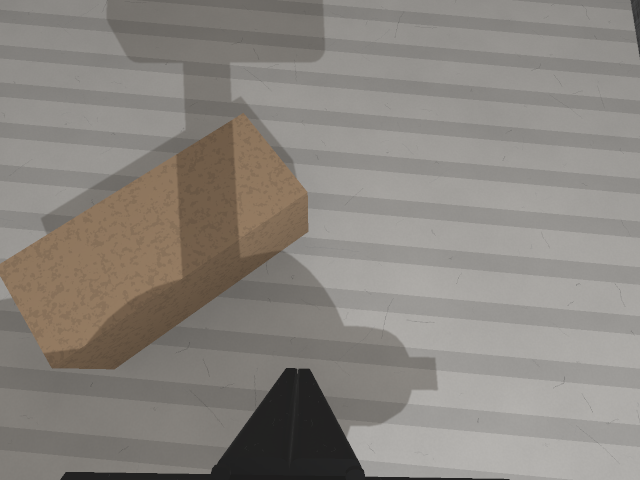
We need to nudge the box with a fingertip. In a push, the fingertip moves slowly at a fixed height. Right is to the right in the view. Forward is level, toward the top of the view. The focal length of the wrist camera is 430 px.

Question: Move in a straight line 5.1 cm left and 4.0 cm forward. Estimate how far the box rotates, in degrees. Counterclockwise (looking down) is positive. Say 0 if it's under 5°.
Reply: -20
